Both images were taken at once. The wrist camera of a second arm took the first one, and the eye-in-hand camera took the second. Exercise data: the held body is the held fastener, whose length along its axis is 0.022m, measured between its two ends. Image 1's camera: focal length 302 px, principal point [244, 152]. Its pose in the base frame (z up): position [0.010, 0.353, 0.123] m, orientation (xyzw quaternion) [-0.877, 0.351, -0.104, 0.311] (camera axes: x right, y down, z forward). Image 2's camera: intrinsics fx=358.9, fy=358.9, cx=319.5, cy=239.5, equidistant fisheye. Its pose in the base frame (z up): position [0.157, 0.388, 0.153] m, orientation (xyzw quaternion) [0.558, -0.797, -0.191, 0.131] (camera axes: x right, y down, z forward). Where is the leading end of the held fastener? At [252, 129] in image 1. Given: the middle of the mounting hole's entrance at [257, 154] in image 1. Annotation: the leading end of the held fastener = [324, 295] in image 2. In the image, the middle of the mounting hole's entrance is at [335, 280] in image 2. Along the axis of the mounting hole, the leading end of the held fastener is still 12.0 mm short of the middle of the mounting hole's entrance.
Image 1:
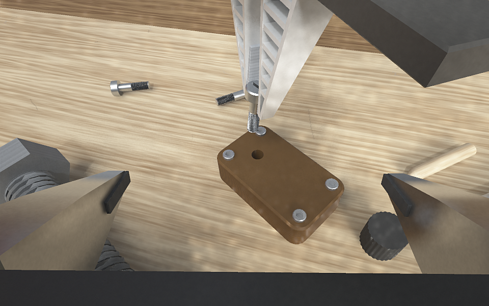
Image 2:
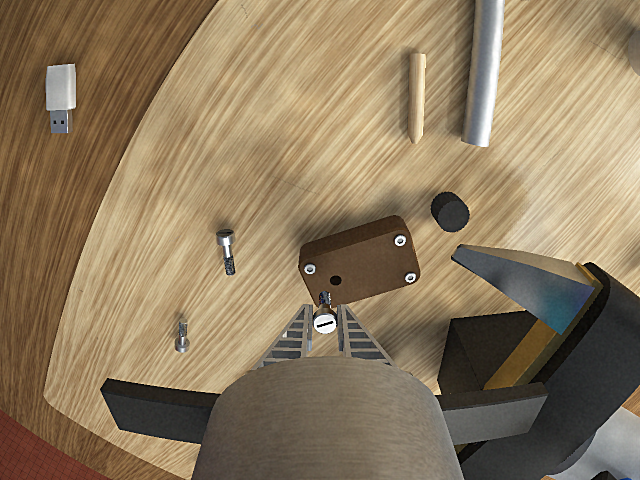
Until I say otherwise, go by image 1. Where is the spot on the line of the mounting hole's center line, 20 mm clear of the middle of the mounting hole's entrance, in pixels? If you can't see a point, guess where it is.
[257, 124]
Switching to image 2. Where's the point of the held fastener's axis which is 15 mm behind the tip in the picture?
[324, 314]
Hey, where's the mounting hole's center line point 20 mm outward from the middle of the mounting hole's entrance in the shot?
[337, 306]
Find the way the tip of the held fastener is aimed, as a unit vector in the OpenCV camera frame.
[0.00, -0.34, 0.94]
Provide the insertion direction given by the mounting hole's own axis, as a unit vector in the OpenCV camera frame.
[0.00, -0.45, 0.89]
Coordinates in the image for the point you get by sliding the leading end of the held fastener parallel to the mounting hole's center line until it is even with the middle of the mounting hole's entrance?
[324, 280]
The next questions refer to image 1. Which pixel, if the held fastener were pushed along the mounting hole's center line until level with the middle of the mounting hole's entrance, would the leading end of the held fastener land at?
[252, 146]
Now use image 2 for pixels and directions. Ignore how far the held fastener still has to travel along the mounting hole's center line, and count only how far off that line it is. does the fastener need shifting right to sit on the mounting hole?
yes
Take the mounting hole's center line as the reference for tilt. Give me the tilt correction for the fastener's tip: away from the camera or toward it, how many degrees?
Toward the camera, 6.6°
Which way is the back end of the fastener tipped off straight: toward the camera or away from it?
The back end is tipped toward the camera.
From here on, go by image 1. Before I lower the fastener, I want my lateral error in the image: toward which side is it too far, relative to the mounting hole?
The left.
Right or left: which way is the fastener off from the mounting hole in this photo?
It's off to the left.
